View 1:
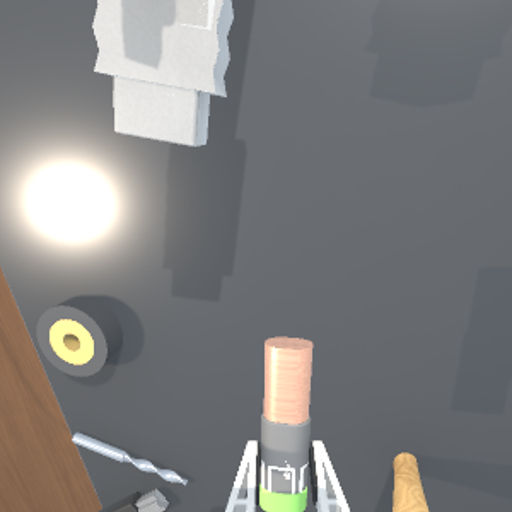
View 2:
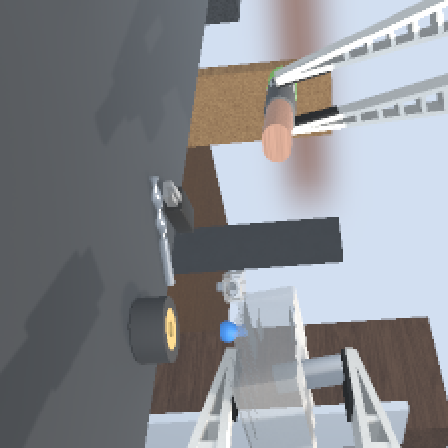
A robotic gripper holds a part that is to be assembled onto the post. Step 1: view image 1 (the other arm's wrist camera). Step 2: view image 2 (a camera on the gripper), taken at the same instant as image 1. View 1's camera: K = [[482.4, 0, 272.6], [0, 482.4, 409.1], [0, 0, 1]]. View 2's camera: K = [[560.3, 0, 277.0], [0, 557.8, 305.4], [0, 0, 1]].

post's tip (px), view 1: (288, 343)
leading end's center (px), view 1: (162, 138)
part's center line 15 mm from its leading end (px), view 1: (165, 68)
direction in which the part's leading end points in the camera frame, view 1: [-0.15, 0.85, 0.51]
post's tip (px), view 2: (276, 143)
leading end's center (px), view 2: (275, 315)
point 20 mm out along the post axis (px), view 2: (273, 170)
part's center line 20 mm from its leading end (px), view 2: (275, 353)
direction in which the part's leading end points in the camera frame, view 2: [0.00, -0.53, 0.85]
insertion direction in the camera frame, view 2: [0.04, -0.65, 0.76]
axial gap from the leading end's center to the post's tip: 52 mm
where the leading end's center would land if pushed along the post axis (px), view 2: (281, 228)
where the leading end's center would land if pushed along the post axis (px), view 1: (176, 333)

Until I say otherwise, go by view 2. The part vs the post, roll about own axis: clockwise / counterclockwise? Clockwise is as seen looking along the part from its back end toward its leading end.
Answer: counterclockwise

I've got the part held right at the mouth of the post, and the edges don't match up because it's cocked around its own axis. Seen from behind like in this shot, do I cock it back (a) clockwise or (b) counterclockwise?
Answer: a

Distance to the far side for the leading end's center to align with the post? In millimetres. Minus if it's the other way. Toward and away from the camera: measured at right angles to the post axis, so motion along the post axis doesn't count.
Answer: -35

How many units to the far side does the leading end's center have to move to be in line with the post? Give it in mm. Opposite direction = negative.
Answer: -35

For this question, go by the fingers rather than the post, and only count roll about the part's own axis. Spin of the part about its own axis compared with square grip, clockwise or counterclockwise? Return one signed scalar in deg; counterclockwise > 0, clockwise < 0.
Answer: 11.8

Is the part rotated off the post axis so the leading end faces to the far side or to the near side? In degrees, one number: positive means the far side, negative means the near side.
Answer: 8.8

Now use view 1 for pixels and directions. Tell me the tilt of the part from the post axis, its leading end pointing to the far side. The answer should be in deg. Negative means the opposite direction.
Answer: 5.3

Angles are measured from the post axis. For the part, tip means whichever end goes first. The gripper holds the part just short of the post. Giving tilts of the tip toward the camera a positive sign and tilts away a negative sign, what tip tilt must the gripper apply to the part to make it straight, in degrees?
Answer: +5.3°
